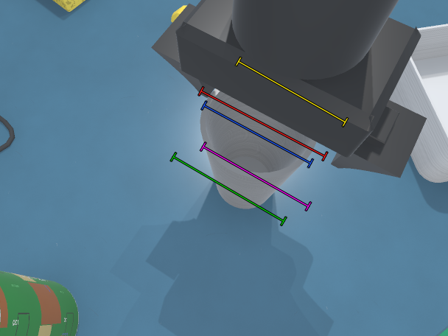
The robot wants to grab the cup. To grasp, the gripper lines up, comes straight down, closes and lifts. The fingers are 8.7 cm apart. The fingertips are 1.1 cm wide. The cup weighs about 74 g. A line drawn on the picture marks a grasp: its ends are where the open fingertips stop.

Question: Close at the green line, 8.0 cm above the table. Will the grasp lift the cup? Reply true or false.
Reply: false
